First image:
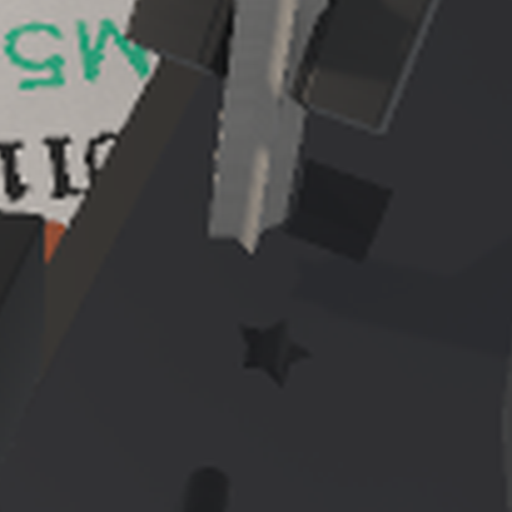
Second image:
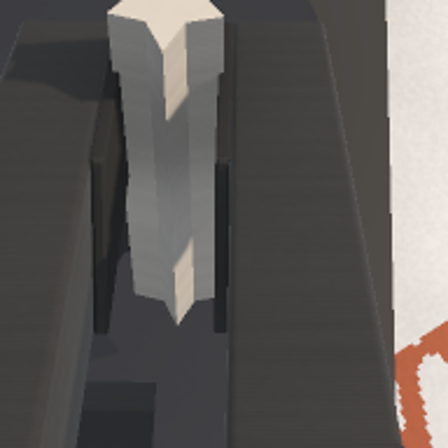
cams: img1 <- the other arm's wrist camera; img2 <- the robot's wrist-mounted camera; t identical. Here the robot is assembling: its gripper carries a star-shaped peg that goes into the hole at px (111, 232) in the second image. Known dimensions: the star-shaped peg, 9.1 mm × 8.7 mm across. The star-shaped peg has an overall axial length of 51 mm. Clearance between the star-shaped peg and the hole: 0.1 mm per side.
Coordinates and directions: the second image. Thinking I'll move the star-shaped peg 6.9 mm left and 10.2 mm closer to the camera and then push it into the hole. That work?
No. That move goes the wrong way. Swing the star-shaped peg's back end 5° closer to the camera, pivoting on its leading end. Shift the star-shaped peg 6.9 mm left and 10.2 mm farther from the camera. Then guide it straight in.
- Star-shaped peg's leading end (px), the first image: [243, 217]
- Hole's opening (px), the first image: [271, 350]
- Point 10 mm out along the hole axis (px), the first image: [280, 307]
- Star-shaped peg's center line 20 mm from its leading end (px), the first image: [257, 128]
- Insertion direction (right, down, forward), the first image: [-0.08, 0.56, 0.83]
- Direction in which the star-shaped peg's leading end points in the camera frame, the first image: [-0.07, 0.48, 0.87]
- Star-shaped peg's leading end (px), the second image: [180, 281]
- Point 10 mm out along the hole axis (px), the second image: [107, 198]
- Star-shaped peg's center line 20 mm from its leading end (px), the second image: [176, 189]
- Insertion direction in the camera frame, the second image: [-0.09, 0.57, 0.82]
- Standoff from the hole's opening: 10.9 mm
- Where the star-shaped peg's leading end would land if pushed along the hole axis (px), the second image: [181, 315]
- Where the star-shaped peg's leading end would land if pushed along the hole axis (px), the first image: [235, 266]

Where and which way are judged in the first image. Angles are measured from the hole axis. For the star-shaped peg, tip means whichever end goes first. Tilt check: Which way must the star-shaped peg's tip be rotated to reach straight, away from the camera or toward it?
The tip must be rotated 5° toward the camera.
